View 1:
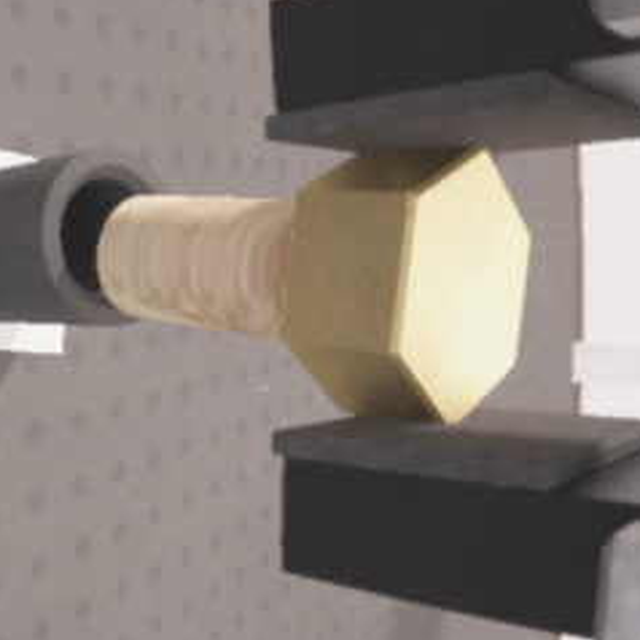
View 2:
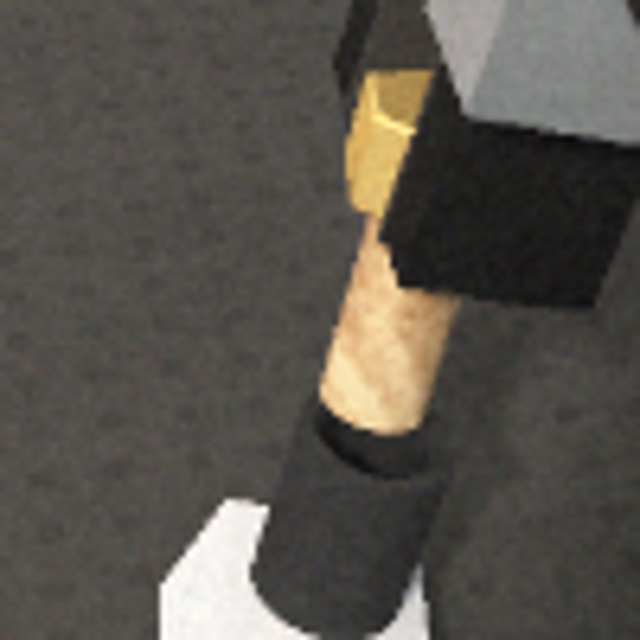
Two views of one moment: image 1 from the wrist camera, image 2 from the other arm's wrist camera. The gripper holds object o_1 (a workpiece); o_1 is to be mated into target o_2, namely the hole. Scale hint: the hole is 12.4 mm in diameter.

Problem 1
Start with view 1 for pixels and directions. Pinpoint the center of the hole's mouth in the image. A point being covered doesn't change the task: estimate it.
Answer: (114, 236)

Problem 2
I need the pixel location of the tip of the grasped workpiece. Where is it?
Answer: (144, 256)

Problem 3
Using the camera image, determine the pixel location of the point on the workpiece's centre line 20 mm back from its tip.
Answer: (300, 271)

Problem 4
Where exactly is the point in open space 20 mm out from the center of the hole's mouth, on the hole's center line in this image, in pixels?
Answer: (264, 224)

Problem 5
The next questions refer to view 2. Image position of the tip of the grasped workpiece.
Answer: (372, 400)

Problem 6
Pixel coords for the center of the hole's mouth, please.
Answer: (378, 434)

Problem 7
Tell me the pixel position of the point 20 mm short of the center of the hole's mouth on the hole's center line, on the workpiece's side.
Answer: (428, 293)

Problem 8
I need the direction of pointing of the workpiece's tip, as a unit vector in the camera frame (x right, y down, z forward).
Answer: [-0.26, 0.88, 0.40]

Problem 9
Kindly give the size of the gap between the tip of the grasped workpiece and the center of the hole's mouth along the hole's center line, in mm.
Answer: 3

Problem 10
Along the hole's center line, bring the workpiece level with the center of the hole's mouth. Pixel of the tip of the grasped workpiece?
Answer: (365, 421)

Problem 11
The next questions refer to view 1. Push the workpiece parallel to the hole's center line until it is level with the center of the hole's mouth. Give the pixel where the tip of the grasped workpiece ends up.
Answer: (124, 257)

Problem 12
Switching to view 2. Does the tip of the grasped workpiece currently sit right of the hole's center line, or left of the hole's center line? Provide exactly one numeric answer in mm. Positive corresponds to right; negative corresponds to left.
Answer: -2

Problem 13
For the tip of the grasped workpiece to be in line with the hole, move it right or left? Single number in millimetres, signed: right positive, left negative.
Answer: 2

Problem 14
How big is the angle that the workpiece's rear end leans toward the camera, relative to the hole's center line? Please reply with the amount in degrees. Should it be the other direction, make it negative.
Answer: -5

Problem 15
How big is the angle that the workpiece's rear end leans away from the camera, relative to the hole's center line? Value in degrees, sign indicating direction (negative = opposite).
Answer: 5

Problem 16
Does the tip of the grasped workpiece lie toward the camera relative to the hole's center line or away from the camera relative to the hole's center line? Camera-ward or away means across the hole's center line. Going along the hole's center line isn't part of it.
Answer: Away

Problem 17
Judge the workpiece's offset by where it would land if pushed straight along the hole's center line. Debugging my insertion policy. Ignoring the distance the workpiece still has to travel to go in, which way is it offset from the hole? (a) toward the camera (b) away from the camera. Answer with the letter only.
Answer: b
